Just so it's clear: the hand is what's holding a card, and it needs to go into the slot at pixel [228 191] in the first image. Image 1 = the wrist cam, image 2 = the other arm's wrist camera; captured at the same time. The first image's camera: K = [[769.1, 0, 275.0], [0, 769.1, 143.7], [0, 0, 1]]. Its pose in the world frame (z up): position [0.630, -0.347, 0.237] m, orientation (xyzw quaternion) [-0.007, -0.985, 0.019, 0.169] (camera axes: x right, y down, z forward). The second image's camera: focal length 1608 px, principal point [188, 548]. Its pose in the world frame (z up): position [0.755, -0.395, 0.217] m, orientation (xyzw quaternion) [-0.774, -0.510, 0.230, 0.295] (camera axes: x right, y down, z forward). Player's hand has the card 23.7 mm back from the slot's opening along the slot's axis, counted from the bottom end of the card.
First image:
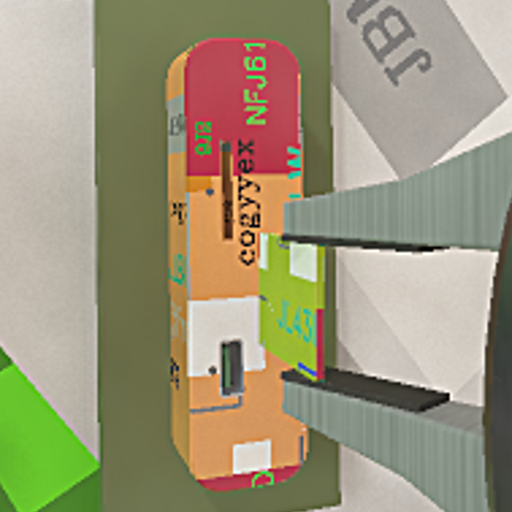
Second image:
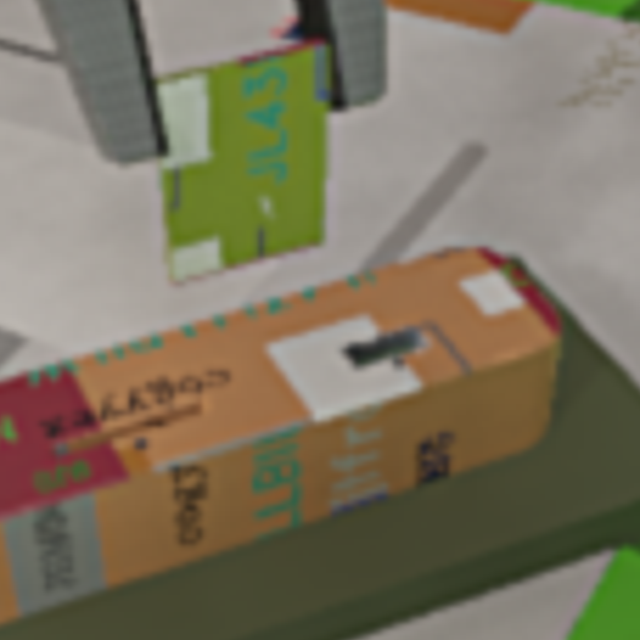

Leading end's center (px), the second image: [247, 261]
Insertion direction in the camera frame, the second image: [0.05, 0.69, 0.72]
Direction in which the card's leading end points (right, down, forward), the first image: [-0.33, 0.04, 0.94]
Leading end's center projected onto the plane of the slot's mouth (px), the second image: [252, 385]
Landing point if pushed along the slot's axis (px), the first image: [232, 274]
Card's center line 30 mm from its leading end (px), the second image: [241, 74]
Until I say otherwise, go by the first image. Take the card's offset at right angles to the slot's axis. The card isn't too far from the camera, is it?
Yes, it is.
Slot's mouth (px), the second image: [130, 425]
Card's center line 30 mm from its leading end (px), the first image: [315, 310]
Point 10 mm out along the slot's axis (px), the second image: [124, 375]
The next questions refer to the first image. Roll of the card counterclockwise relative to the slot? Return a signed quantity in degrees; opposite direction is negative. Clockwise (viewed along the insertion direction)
-1.5
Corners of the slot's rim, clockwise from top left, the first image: [222, 141], [232, 141], [234, 240], [224, 240]
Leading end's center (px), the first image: [262, 288]
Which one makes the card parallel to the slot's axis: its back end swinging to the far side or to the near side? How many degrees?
0.0 degrees
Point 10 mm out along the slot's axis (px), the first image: [240, 191]
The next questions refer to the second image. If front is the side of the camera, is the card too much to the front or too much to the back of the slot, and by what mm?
Too much to the back, 7.5 mm.
